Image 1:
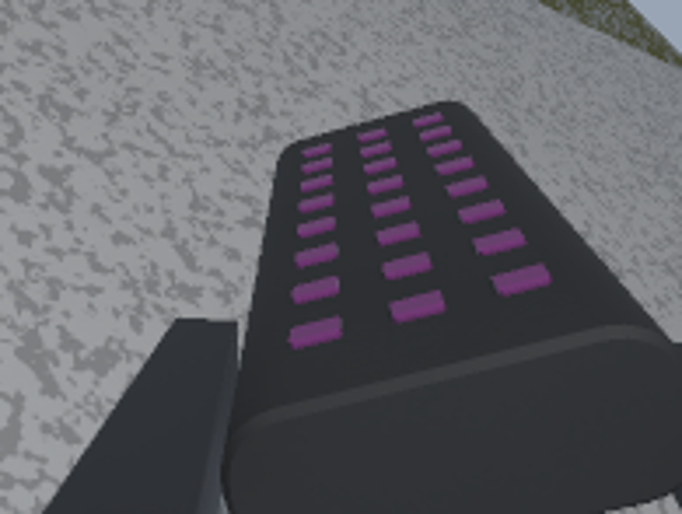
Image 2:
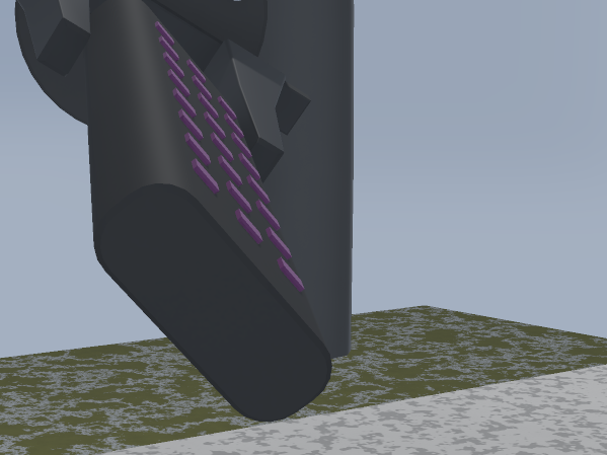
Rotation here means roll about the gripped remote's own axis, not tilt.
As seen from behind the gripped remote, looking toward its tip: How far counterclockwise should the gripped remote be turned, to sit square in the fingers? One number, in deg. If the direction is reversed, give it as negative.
-17.9
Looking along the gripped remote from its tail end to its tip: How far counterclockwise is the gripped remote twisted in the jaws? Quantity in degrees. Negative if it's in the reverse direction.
17.9
